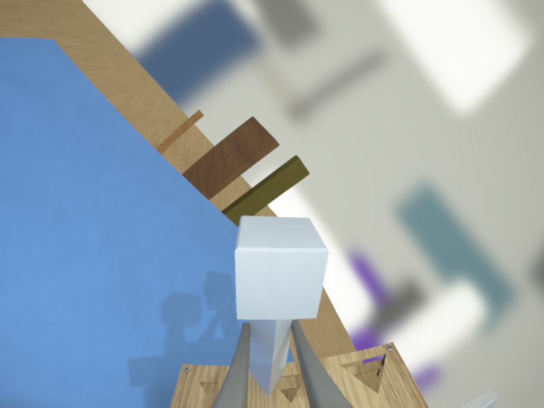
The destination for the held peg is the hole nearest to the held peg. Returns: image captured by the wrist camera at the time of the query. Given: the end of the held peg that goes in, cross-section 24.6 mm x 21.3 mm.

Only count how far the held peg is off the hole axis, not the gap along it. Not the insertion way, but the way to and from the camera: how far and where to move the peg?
3.8 mm closer to the camera
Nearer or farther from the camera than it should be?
farther
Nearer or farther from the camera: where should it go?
nearer
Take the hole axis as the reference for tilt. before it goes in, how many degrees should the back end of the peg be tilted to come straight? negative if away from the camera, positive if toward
-2°
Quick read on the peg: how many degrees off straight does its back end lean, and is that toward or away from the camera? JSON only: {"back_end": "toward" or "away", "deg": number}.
{"back_end": "toward", "deg": 2}
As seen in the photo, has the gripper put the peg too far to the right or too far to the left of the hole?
It has put it too far to the left.
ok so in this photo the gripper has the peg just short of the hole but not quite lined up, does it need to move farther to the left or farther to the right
farther to the right
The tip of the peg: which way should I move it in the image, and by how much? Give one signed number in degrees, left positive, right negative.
-7°
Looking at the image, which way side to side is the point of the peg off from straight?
Left
